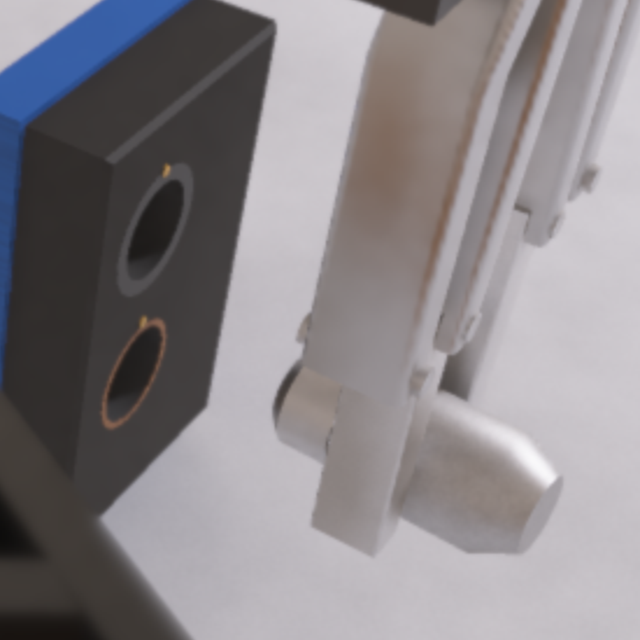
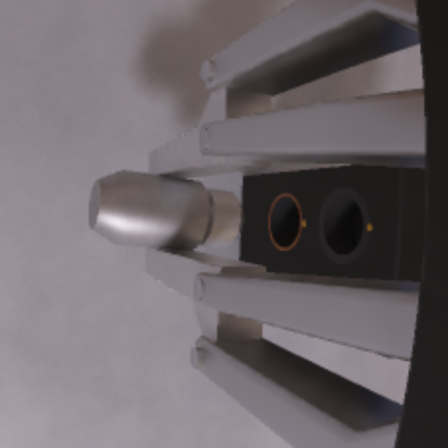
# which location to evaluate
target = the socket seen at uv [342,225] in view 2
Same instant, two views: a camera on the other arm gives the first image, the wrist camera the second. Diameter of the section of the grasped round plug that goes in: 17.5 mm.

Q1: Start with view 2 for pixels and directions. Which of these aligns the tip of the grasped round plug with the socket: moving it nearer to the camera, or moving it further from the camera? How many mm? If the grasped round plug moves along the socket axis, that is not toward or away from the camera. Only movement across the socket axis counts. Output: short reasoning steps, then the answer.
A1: View 2: leading end at [233, 220], socket at [342, 225]
View 1: leading end at [292, 387], socket at [155, 230]
Let g be the gap along the axis, d the offset away from view 2's camera, and s the offset downward in view 2
s ≈ -0.2 mm
In view 2 it looks 33.7 mm out along the axis: 0.73 g + 0.68 d = 33.7
In view 1 it looks 14.5 mm across the axis (down is positive): 0.77 d - 0.63 s = 14.5
Solving: g = 28.8 mm, d = 18.7 mm
Final answer: nearer, 18.7 mm
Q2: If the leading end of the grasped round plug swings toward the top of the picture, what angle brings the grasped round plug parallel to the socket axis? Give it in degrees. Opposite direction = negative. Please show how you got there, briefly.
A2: Leading end at [233, 220]
30 mm back along its center line: [141, 209]
If it were straight, that would be at [140, 217]
The difference has a component of 7.8 px toward the top of the picture
At about 3.54 px/mm, that's 7.8 / 3.54 = 2.2 mm
Its rear end leans asin(2.2 / 30) = 4° that way, so its leading end points toward the bottom of the picture
Final answer: 4
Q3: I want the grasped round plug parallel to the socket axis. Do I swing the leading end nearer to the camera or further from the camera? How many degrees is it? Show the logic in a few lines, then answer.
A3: Leading end at [233, 220]
30 mm back along its center line: [141, 209]
If it were straight, that would be at [140, 217]
The difference has a component of 0.6 px nearer to the camera
At about 1.07 px/mm, that's 0.6 / 1.07 = 0.6 mm
Its rear end leans asin(0.6 / 30) = 1° that way, so its leading end points further from the camera
Final answer: nearer, 1°
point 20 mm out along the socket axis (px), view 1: [263, 277]
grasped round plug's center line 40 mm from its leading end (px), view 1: [518, 503]
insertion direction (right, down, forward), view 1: [-0.79, -0.40, 0.47]
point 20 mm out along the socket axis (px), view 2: [291, 223]
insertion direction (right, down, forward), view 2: [0.93, 0.01, 0.36]
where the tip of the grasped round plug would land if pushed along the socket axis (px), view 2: [305, 223]
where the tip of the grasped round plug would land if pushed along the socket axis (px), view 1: [142, 317]
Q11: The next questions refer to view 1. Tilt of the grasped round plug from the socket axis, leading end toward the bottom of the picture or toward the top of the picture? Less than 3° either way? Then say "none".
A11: none
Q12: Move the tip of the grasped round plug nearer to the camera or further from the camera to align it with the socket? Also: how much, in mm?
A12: nearer, 11.9 mm
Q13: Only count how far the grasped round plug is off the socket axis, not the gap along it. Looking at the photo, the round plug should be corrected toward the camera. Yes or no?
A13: Yes
